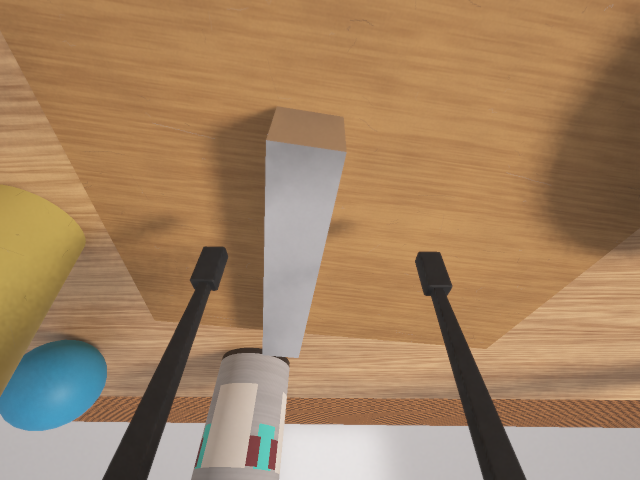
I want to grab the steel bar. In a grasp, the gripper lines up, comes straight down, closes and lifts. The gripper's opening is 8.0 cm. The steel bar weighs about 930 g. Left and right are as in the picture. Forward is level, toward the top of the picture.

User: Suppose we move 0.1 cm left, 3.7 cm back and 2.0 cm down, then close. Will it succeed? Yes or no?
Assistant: Yes

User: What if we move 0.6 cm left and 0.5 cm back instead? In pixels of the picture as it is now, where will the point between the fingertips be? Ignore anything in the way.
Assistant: [306, 261]

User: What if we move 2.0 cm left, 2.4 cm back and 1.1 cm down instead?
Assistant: [282, 268]
